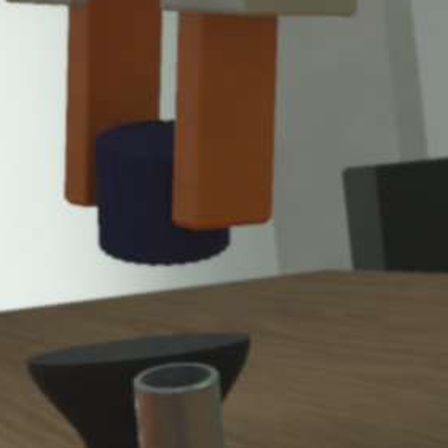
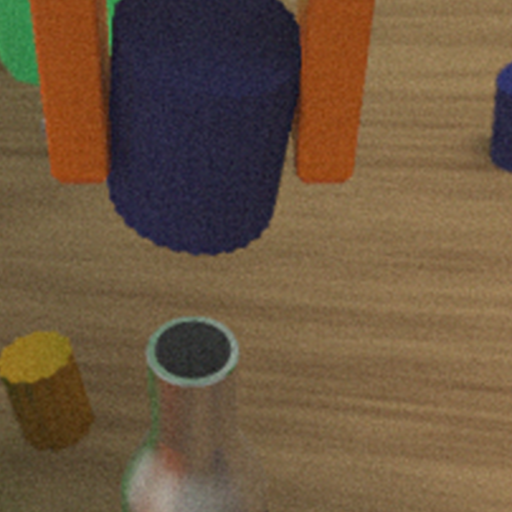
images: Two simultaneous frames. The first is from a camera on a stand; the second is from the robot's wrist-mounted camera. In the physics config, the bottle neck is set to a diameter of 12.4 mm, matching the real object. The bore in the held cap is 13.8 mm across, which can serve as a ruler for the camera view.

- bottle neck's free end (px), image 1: (175,376)
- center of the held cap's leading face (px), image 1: (164,242)
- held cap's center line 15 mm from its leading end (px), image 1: (162,142)
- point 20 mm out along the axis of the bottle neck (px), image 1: (163,243)
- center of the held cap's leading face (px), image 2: (191,193)
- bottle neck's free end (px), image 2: (193,349)
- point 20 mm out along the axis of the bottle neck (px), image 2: (191,195)
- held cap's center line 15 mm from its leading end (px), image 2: (209,38)
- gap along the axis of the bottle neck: 20.1 mm
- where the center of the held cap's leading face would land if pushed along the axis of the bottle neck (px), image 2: (193,348)
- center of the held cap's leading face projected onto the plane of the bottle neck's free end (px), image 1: (176,376)
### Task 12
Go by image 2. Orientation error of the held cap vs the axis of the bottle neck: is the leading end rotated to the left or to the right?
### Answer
left
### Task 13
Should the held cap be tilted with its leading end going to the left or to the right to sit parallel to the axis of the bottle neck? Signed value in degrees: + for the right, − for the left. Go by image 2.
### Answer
7
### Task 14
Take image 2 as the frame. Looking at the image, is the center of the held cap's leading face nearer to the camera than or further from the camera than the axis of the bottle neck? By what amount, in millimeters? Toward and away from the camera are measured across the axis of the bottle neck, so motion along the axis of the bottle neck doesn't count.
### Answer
further, 0.2 mm
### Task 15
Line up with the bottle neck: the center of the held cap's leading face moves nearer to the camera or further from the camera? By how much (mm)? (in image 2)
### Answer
nearer, 0.2 mm
